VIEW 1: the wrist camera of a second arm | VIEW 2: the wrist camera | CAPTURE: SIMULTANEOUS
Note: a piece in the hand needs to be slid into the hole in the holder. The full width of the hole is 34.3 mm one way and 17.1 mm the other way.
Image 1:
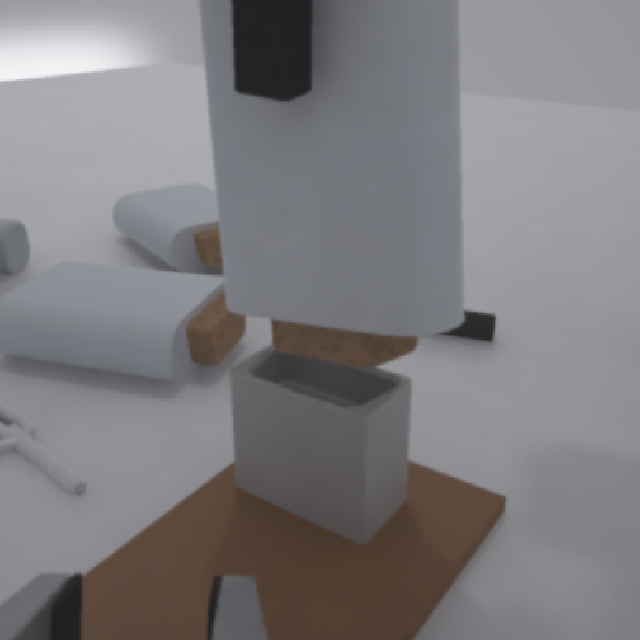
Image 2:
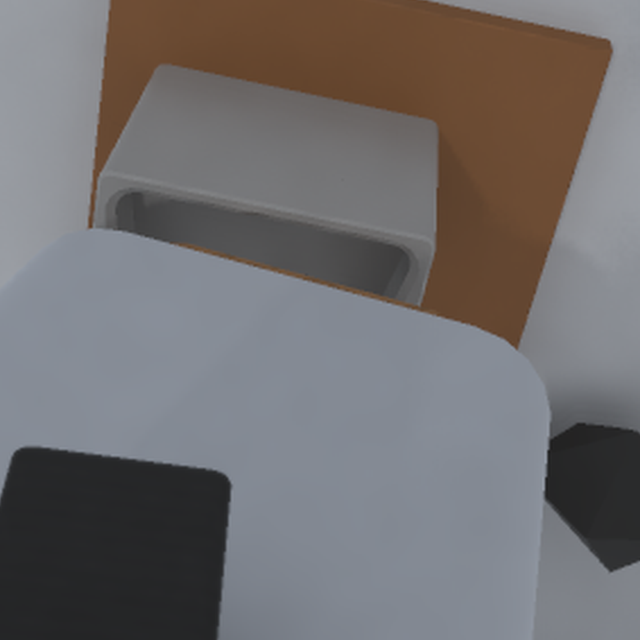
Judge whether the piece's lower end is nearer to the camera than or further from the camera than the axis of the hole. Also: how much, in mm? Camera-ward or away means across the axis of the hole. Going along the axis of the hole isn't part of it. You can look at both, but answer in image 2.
further, 0.2 mm
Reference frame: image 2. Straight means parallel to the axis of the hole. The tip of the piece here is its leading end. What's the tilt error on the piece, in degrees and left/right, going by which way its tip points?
7° right
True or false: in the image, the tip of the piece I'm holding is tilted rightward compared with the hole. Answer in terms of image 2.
True
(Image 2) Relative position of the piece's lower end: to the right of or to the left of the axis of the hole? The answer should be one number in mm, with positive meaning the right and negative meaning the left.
5.8
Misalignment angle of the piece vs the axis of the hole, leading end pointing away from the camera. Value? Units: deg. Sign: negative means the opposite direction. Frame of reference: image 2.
5
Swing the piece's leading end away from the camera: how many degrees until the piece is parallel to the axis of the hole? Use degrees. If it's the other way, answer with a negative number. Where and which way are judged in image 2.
-5
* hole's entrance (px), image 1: (318, 373)
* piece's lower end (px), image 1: (339, 349)
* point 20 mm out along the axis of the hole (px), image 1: (318, 295)
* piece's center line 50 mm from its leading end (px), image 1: (326, 126)
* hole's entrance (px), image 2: (254, 286)
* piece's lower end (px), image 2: (295, 336)
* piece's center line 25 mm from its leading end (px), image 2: (240, 448)
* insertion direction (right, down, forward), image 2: [0.07, -0.54, 0.84]
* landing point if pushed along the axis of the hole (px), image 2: (302, 299)
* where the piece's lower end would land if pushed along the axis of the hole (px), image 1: (338, 381)
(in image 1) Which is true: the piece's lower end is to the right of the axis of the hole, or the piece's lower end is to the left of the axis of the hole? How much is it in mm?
right, 4.7 mm
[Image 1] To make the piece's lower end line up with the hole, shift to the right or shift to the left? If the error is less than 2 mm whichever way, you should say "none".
left
